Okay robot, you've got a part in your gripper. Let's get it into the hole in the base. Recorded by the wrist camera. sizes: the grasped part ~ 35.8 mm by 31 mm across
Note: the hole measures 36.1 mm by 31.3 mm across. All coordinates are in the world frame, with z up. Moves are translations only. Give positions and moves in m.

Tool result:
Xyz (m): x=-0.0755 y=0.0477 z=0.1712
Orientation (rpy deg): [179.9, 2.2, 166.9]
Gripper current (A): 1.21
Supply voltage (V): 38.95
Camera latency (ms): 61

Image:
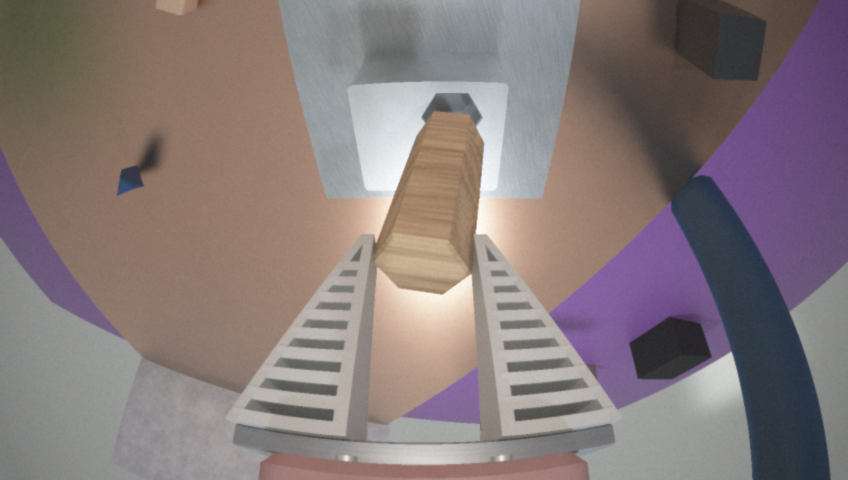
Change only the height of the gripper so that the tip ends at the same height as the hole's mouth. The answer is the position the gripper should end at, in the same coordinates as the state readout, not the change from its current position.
x=-0.0755 y=0.0477 z=0.1376

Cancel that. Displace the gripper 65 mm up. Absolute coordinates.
x=-0.0755 y=0.0477 z=0.2362

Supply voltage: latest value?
38.95 V
